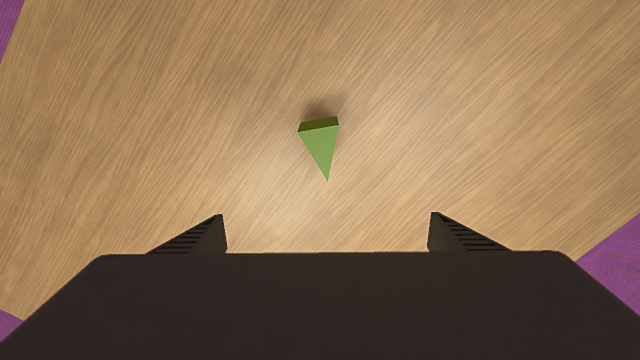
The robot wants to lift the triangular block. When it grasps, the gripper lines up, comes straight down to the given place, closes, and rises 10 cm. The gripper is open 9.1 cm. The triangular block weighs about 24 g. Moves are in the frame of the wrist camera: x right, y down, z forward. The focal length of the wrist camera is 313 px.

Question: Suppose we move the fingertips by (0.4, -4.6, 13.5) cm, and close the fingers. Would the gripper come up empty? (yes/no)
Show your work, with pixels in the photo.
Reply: Open fingertips: (276, 153) and (379, 152)
Their height above the table: 1.0 cm
Way in: clear.
The fingers overlap it by 2.7 cm from their tips.
Width at the pads: 1.9 cm
Once gripped, the pads press on it about 20° from head-on.
Weight: about 24 g
Center of mass: (321, 141), 1.3 cm horizontally from the middle of where it's gripped
The pads can hold that.
Answer: no

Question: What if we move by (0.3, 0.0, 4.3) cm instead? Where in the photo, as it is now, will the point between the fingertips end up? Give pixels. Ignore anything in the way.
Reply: (329, 218)

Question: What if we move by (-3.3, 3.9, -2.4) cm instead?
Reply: (237, 347)

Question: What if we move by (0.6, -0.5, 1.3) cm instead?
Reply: (337, 216)
